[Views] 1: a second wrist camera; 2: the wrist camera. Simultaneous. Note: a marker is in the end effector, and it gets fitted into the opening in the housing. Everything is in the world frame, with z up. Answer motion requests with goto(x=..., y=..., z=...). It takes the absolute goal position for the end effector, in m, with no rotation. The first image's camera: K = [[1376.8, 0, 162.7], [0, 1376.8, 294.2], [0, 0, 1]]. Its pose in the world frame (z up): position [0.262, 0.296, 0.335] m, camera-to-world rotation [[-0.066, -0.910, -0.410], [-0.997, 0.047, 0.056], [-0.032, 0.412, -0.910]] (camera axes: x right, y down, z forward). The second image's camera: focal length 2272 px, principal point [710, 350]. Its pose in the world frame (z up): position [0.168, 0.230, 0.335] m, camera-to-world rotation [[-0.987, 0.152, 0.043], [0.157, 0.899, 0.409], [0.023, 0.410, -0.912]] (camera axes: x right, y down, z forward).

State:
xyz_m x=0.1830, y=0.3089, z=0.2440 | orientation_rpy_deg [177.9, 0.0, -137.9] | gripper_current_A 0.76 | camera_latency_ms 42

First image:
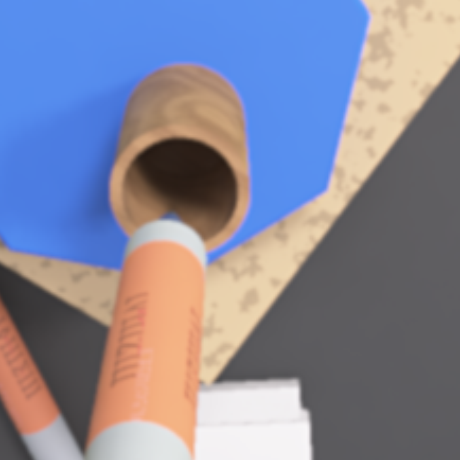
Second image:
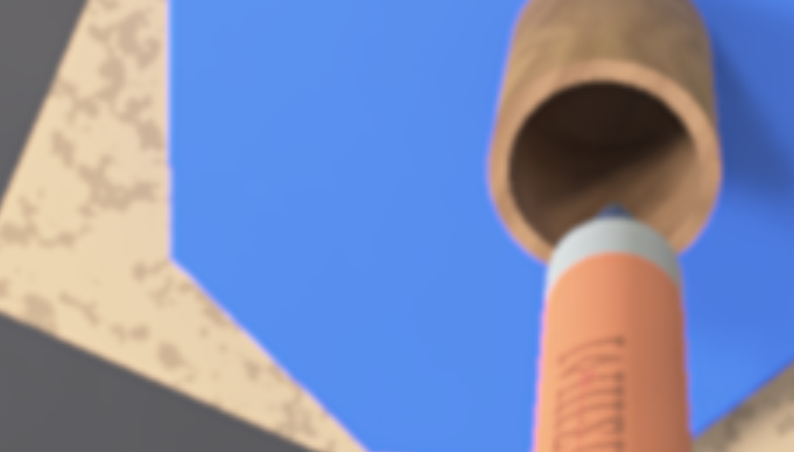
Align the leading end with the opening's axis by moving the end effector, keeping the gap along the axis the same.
goto(x=0.1840, y=0.3075, z=0.2440)
